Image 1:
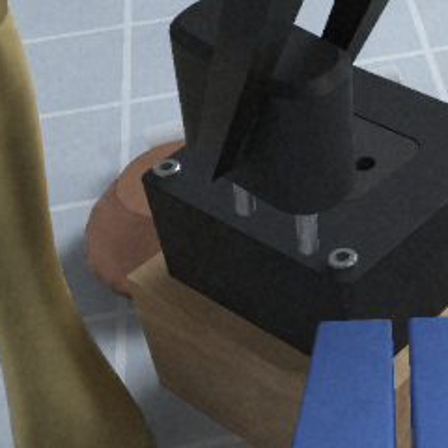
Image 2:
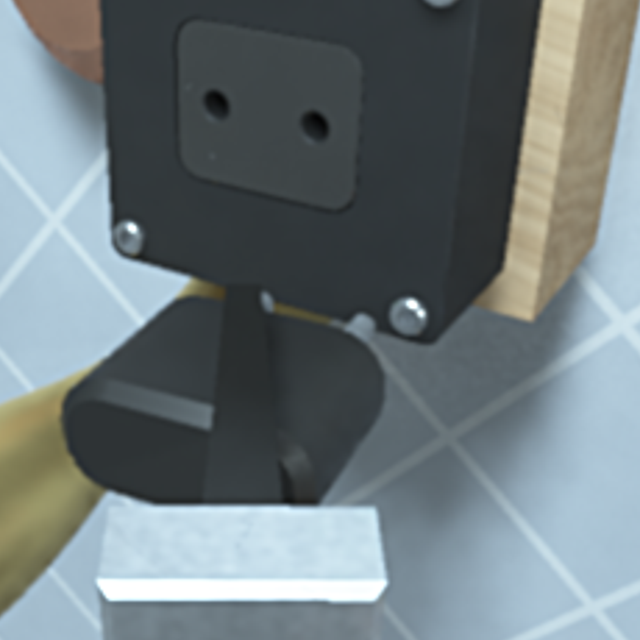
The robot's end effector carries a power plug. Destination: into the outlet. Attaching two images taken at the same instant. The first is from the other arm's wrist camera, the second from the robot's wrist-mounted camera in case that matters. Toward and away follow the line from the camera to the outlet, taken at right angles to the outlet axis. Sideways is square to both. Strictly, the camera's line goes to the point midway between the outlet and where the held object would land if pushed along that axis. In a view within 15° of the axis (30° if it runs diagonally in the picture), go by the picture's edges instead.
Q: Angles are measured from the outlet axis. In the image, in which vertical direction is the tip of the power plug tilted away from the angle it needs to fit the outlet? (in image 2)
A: Up

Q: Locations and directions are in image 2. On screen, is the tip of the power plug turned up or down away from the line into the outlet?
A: up

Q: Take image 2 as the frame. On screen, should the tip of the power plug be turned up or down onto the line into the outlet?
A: down

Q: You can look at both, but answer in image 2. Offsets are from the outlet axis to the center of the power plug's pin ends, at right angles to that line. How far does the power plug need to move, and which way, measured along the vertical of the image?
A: 32 mm toward the top

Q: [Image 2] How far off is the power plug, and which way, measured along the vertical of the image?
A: 32 mm toward the bottom

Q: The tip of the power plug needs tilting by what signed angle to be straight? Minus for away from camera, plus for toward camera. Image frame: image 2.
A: +5.4°

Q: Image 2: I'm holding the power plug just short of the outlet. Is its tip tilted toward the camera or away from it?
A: Away from the camera.
